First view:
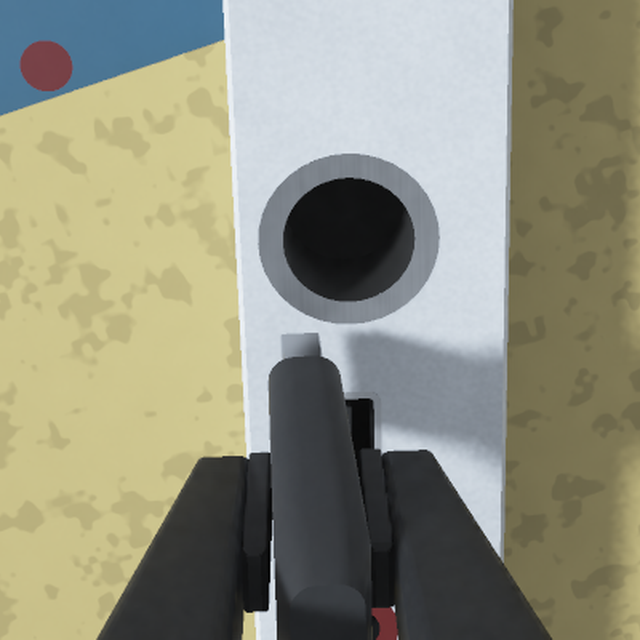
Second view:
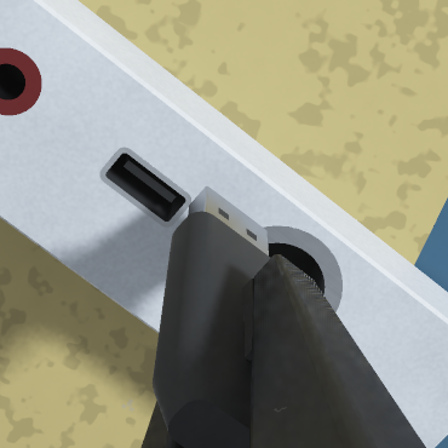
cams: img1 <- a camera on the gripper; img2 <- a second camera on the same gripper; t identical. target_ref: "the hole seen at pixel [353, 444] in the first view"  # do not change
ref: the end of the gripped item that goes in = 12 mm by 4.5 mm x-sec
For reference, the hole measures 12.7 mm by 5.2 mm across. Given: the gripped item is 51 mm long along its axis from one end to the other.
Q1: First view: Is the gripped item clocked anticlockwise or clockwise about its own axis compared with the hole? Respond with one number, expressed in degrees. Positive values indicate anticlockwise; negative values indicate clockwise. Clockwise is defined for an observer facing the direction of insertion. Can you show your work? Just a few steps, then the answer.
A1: Across its tip, its midline runs from (282, 381) to (320, 380)
Matched to the hole, that would run from (282, 381) to (320, 379)
So it's rolled about 0°
Final answer: 0
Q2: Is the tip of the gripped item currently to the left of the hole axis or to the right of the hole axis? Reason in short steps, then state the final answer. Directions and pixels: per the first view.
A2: Tip at (301, 380), hole at (353, 444)
Gap along the axis ≈ 5.6 mm
Pushed straight in, it lands at (301, 359)
Its miss has a component of 48.0 px to the left
Scale that way ≈ 8.17 px/mm
Offset = 48.0 / 8.17 = 5.9 mm
Final answer: Left
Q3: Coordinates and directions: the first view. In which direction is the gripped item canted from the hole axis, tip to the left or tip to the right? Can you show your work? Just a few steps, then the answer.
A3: Tip at (301, 380)
30 mm back along its center line: (314, 515)
If it were straight, that would be at (302, 531)
The difference has a component of 13.1 px to the right
At about 10.87 px/mm, that's 13.1 / 10.87 = 1.2 mm
Its tail end leans asin(1.2 / 30) = 2° that way, so its tip points to the left
Final answer: Left
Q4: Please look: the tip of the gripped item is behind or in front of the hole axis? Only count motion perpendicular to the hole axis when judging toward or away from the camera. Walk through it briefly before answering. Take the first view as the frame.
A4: The first view: tip at (301, 380), hole at (353, 444)
The second view: tip at (228, 218), hole at (145, 187)
Let g be the gap along the axis, d the offset away from the first view's camera, and s the offset to the right in the first view
s ≈ -5.9 mm
In the first view it looks -7.7 mm out along the axis: 0.5 g + 0.86 d + 0.03 s = -7.7
In the second view it looks 0.9 mm out along the axis: 0.36 g - 0.33 d + 0.87 s = 0.9
Solving: g = 5.7 mm, d = -12.1 mm
Final answer: In front
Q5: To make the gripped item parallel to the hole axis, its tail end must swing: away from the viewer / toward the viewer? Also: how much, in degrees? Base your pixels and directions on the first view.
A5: 3° away
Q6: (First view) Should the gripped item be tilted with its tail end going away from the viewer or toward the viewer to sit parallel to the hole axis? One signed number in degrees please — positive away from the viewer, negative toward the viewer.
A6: 3
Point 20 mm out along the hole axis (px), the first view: (362, 540)
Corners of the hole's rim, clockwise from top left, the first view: (331, 399), (373, 398), (375, 489), (334, 490)
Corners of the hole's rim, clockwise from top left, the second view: (124, 151), (187, 199), (167, 223), (103, 175)
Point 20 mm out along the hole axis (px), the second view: (130, 239)
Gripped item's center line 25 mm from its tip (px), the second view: (227, 306)
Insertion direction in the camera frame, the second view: [0.00, -0.24, 0.97]
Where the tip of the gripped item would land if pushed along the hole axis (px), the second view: (228, 204)
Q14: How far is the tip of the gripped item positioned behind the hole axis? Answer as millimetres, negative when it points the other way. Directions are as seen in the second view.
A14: 0.5
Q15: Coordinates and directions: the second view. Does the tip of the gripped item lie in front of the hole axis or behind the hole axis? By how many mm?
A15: 0.5 mm behind
